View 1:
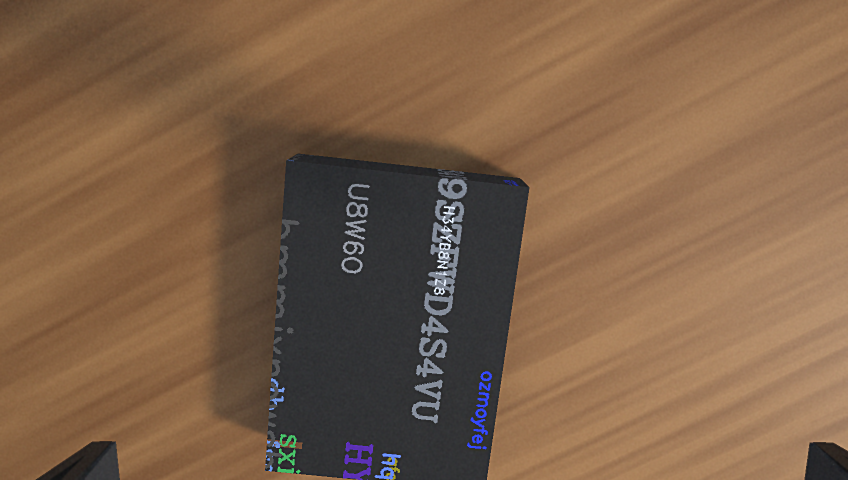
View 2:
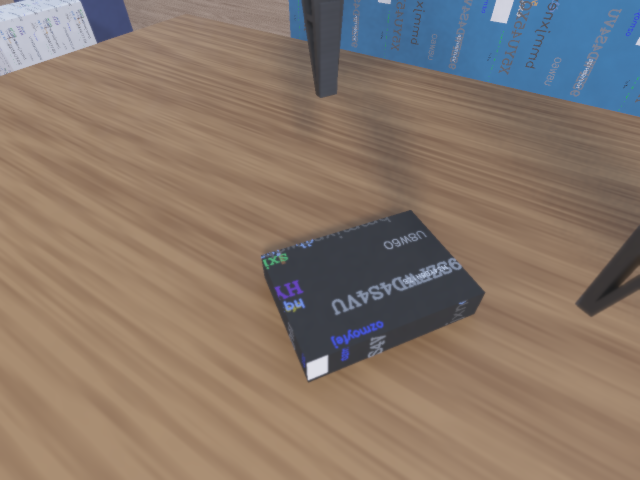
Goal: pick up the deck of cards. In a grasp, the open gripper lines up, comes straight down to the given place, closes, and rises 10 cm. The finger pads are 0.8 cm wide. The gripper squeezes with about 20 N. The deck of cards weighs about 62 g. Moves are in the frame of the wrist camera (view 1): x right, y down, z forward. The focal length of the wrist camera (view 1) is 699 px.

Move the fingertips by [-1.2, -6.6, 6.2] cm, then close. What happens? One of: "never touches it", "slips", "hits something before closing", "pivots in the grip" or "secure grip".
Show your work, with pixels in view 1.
Open fingertips: [180, 116] and [622, 118]
Their height above the table: 0.5 cm
Way in: clear.
Between the pads: nothing. They close 0.6 cm to the side of it.
Answer: never touches it

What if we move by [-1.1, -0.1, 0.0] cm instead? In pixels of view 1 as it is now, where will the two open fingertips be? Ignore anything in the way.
[48, 453] and [736, 454]

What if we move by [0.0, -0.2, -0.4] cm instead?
[108, 460] and [818, 461]
